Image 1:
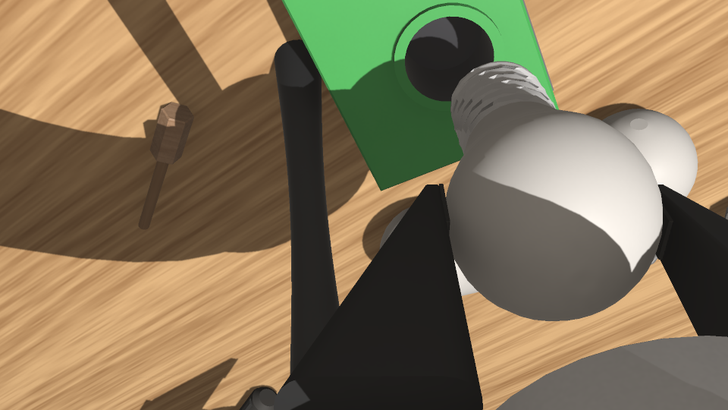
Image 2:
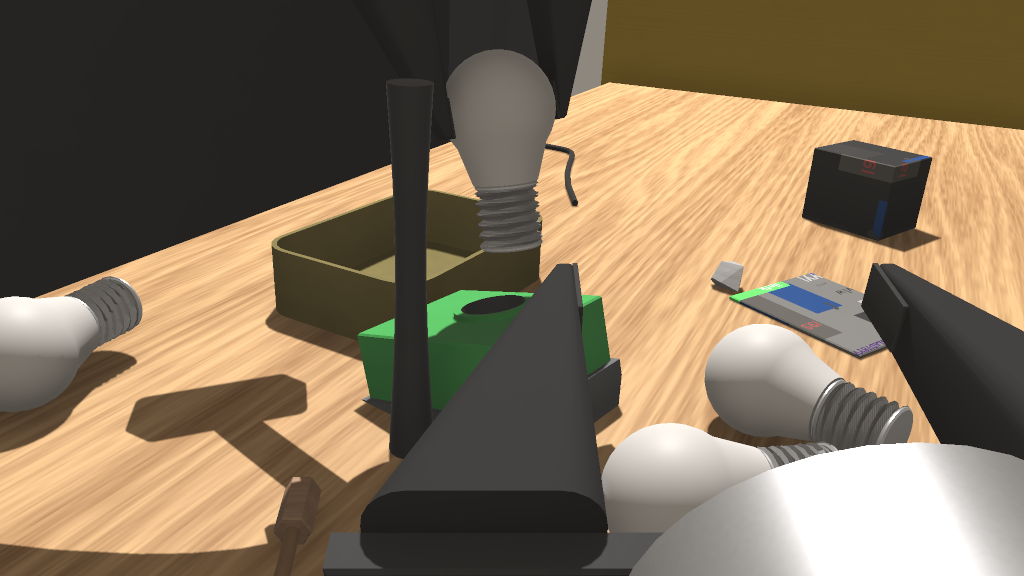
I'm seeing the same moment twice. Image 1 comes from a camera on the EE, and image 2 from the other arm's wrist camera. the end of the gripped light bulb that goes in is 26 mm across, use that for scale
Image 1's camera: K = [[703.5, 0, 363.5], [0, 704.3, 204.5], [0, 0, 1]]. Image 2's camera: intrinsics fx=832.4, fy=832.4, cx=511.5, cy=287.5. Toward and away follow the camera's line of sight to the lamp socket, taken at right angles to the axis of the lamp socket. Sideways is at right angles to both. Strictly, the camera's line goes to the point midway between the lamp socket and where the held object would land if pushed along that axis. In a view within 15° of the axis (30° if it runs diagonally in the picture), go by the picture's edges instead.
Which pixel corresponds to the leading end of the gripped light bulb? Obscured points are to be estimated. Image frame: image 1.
(495, 102)

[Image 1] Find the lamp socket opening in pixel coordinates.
(449, 60)

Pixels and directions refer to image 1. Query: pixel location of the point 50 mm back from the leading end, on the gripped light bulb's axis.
(544, 204)

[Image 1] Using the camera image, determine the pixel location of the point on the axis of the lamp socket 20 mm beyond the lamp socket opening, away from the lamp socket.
(456, 87)

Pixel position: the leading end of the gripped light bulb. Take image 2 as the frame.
(511, 246)

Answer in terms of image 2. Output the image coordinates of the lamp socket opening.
(493, 304)

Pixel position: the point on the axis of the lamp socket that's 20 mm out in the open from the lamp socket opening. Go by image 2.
(485, 256)

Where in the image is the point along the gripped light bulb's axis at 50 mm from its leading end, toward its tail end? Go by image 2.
(499, 120)

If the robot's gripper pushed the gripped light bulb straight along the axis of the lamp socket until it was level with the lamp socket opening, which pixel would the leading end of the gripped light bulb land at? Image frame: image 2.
(520, 299)

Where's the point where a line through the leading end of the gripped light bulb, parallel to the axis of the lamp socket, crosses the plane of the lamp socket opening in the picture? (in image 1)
(483, 71)

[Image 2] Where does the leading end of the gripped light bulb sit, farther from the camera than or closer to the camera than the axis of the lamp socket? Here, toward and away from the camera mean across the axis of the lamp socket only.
Farther

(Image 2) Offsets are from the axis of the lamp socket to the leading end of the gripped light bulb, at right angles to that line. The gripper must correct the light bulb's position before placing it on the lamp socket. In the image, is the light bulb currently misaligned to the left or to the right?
To the right

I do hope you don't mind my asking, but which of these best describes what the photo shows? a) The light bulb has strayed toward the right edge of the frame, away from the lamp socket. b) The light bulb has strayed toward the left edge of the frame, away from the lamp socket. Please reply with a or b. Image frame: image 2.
a

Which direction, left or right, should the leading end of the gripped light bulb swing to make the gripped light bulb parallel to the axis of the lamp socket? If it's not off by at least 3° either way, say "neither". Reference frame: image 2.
Right

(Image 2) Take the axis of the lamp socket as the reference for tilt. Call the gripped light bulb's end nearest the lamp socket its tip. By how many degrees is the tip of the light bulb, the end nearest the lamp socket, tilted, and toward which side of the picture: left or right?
4° to the left

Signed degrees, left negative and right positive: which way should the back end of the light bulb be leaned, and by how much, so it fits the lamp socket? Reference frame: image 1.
-3°

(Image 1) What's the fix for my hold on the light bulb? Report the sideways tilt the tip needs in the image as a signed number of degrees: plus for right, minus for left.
3°

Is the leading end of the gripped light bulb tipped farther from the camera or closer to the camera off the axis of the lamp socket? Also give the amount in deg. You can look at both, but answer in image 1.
Closer, 3°
